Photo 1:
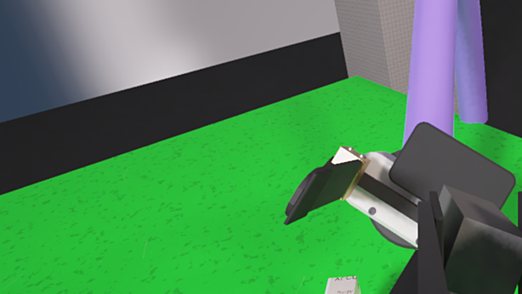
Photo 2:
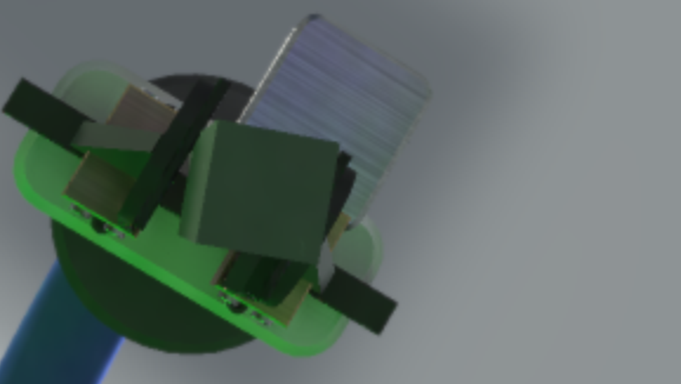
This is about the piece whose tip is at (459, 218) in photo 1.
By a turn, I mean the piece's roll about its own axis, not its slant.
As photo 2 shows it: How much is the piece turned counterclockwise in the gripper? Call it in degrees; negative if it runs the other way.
21
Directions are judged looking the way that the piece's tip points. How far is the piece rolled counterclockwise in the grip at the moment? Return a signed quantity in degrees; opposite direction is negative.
-21
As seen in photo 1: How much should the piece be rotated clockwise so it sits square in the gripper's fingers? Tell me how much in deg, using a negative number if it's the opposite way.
-21
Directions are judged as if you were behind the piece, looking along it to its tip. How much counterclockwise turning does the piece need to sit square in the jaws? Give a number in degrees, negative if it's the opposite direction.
21
